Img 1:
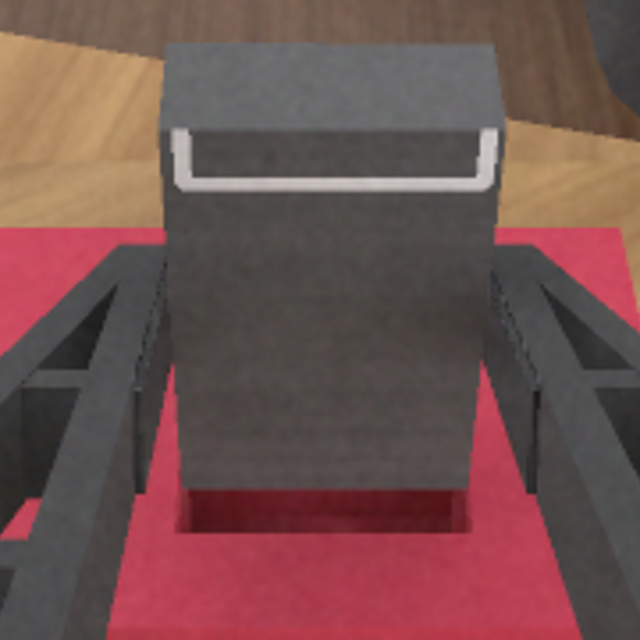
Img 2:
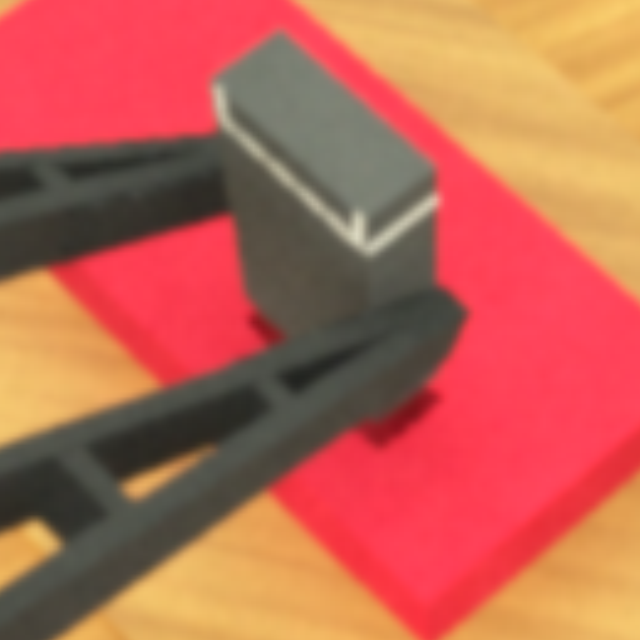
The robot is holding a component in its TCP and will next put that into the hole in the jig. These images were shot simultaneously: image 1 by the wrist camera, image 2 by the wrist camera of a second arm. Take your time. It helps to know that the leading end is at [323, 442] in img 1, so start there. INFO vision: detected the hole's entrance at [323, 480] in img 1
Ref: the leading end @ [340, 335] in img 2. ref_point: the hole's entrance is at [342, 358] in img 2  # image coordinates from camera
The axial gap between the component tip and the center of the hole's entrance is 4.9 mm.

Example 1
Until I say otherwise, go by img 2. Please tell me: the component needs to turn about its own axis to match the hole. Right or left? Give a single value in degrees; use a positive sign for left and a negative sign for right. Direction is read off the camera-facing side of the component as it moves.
0

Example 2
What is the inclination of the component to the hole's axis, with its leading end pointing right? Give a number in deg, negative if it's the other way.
0

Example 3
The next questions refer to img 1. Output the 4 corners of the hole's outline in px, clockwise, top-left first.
[185, 432], [458, 432], [468, 530], [179, 530]

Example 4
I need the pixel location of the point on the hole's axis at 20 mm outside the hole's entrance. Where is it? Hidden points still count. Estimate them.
[326, 314]

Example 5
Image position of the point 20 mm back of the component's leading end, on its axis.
[327, 268]

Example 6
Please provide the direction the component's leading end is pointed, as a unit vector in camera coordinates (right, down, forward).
[0.00, 0.78, 0.63]

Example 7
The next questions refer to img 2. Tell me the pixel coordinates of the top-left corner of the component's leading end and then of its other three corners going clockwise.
[243, 296], [305, 250], [439, 375], [377, 424]

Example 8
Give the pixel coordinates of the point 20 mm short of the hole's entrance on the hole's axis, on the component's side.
[333, 257]

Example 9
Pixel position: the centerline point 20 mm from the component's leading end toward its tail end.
[331, 229]

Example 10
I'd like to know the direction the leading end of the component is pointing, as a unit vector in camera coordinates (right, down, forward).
[0.00, 0.41, 0.91]

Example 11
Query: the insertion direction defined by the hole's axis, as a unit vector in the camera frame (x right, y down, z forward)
[0.00, 0.41, 0.91]

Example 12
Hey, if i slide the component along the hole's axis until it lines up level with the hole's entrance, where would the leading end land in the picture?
[342, 358]

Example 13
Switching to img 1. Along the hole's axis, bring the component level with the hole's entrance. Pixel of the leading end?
[322, 480]

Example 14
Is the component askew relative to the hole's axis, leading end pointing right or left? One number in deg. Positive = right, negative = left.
0

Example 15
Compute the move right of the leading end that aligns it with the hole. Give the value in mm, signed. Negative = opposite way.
0
